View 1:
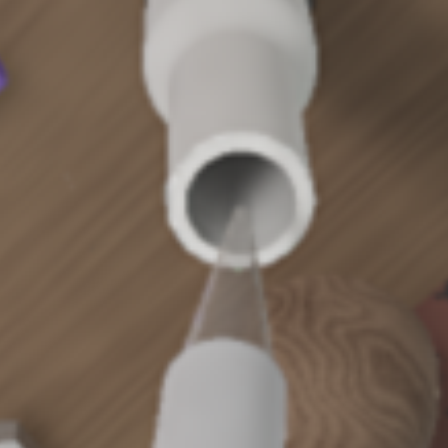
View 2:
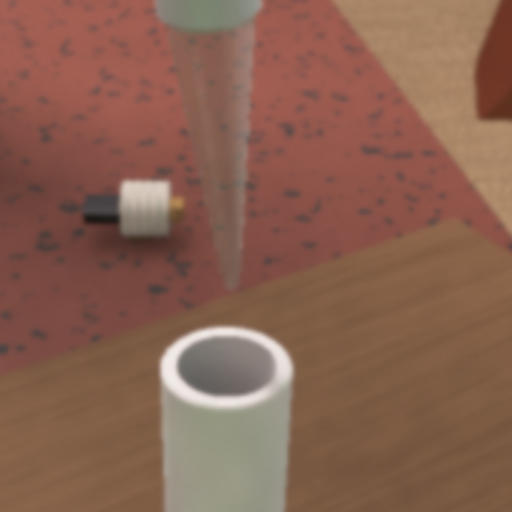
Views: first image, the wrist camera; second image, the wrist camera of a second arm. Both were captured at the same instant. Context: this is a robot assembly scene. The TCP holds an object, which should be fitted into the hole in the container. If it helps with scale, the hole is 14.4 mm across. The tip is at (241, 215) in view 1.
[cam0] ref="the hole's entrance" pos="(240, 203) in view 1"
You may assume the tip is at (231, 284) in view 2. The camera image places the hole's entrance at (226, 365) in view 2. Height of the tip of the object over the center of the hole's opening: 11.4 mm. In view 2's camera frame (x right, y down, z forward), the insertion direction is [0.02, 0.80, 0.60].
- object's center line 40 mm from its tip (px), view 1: (224, 395)
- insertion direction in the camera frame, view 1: [-0.02, -0.57, 0.82]
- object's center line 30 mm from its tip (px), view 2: (215, 82)
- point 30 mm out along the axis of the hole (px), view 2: (228, 177)
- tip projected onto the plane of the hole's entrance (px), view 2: (230, 349)
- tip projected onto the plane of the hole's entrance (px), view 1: (239, 176)
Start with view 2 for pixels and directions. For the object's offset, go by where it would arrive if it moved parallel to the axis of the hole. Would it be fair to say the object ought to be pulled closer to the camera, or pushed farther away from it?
pulled
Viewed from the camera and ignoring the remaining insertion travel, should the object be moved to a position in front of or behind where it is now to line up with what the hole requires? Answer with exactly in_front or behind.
in_front
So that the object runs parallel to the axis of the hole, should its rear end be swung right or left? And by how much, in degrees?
right, 5°
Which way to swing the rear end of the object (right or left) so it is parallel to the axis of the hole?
right
